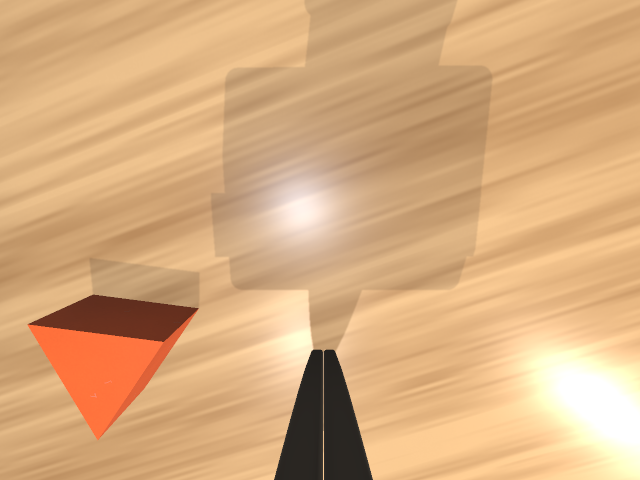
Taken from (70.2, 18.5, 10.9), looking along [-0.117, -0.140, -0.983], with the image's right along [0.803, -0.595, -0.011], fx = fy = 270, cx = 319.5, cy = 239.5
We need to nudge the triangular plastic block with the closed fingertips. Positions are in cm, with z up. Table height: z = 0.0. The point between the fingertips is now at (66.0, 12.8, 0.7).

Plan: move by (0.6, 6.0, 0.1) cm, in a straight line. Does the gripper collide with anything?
No
